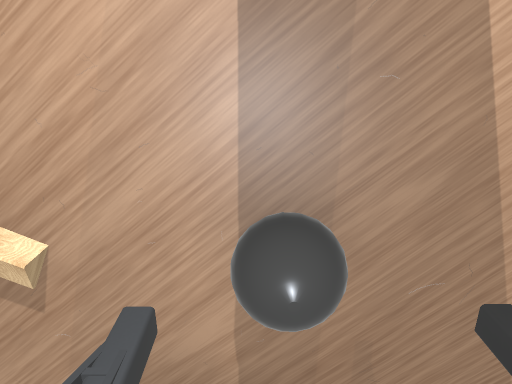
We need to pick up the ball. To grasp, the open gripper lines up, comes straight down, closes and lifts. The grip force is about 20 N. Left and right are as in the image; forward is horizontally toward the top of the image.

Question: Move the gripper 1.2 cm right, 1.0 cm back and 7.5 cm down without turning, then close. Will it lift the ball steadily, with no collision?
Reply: No.

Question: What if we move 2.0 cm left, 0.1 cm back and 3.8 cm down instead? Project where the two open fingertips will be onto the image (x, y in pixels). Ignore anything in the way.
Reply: [133, 262] and [378, 260]

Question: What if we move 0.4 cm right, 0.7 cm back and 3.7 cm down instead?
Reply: [189, 275] and [432, 273]
